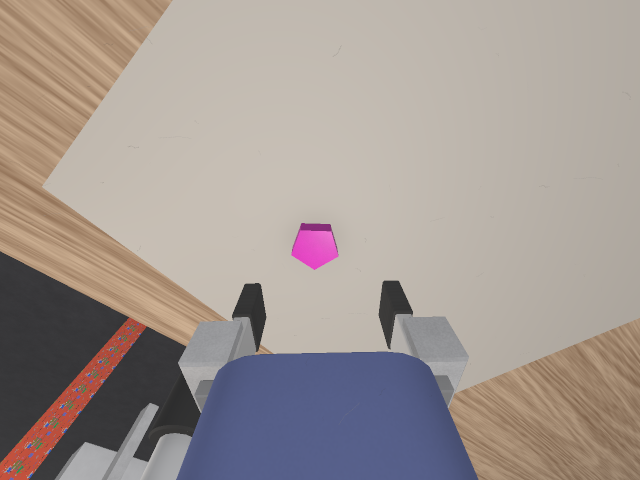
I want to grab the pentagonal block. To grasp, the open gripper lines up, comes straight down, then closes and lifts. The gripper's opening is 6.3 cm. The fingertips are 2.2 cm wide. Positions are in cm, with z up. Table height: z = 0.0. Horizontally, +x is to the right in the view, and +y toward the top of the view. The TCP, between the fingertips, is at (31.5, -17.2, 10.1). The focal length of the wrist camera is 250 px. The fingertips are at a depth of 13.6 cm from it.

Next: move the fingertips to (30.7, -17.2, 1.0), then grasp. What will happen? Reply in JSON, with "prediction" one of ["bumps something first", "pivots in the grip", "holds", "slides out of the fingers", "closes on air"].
{"prediction": "holds"}

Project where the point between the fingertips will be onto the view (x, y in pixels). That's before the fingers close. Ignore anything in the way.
(311, 228)

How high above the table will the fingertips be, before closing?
1.0 cm
